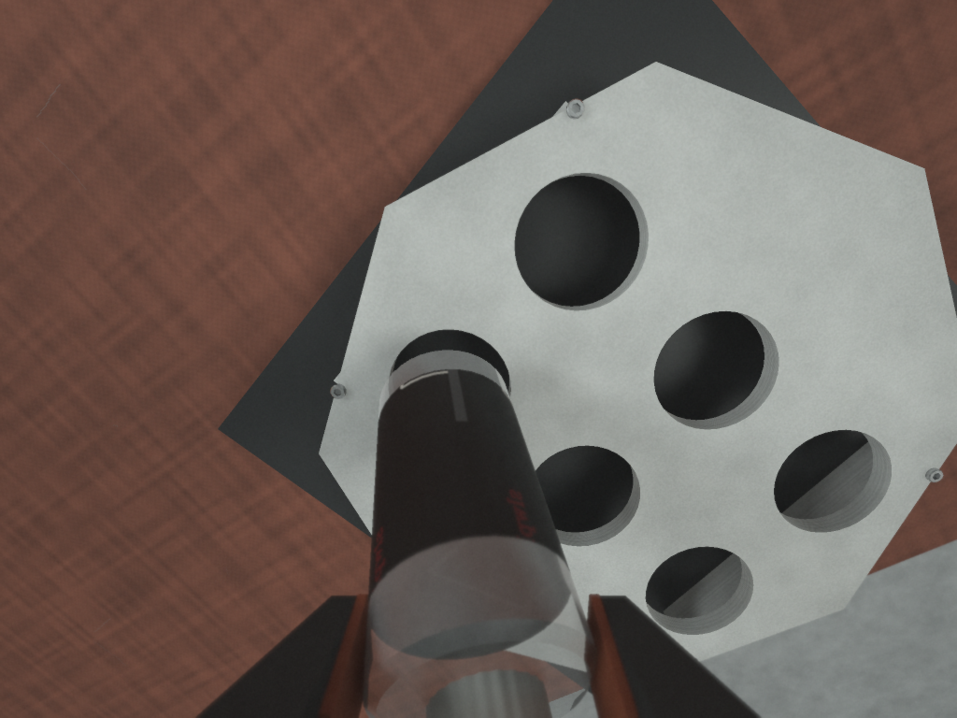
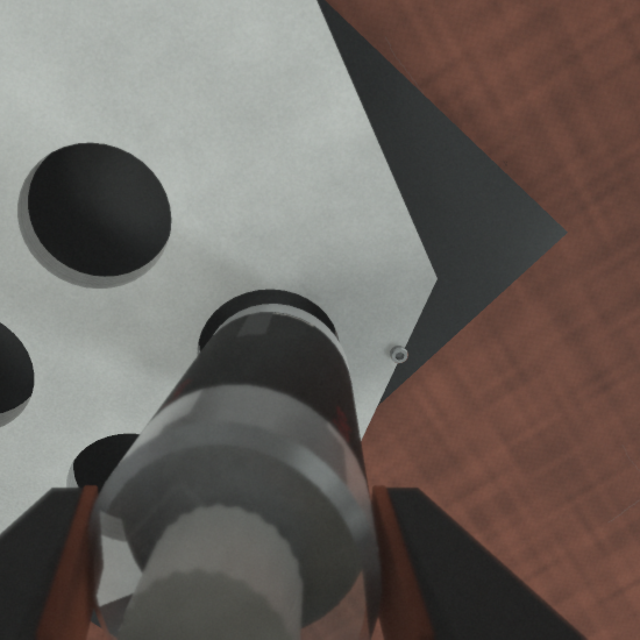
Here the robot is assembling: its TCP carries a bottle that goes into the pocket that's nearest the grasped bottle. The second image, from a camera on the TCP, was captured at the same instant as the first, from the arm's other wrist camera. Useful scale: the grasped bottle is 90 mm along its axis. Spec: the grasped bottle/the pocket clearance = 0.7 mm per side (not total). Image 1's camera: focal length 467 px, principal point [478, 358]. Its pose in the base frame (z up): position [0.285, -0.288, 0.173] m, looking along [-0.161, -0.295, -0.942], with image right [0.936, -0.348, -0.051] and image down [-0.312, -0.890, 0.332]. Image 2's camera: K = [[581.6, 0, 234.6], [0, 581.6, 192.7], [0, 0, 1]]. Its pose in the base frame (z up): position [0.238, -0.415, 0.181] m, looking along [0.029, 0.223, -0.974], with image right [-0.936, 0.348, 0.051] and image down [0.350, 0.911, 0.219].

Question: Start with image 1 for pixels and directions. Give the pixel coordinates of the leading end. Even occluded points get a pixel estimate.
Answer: [444, 401]
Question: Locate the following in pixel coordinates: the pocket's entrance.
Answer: [449, 389]
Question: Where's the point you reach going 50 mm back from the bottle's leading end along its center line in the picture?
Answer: [464, 545]
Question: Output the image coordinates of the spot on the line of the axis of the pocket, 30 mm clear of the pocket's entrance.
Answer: [442, 429]
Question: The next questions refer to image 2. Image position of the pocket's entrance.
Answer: [268, 354]
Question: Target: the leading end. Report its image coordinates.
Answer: [275, 375]
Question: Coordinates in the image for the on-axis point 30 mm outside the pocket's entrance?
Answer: [276, 428]
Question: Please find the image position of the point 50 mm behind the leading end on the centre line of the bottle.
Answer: [252, 469]
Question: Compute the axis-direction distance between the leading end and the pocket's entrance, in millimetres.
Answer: 10 mm
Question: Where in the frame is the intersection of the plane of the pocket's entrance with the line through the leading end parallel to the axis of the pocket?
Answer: [272, 354]
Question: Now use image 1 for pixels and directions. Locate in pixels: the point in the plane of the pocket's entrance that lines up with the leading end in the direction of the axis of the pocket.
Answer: [446, 389]
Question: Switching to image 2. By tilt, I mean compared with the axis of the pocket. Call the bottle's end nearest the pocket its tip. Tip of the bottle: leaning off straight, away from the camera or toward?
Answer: Away
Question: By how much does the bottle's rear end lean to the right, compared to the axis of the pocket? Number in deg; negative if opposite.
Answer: -6.6
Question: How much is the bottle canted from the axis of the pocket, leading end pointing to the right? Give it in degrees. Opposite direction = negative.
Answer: 6.6
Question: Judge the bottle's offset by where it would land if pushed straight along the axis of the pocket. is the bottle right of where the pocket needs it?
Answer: yes
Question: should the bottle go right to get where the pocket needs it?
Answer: no
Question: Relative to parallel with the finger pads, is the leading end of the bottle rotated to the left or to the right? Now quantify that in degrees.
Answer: Right, 8.4°
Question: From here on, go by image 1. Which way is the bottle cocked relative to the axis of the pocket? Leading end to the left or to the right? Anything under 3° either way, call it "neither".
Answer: Left
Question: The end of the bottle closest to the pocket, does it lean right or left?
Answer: It leans left.
